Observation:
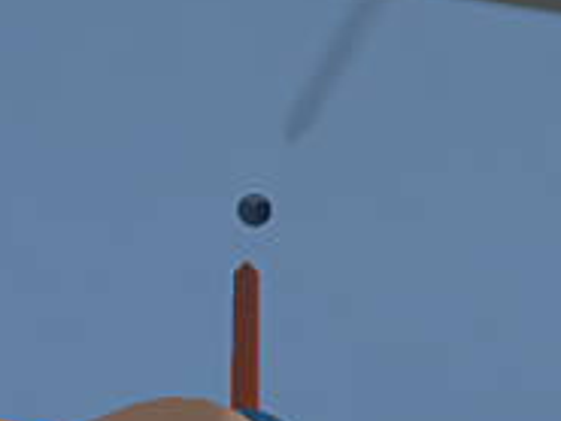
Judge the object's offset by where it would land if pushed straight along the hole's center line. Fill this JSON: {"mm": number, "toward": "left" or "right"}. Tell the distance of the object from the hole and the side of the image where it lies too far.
{"mm": 0.7, "toward": "left"}

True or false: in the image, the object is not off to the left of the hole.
False
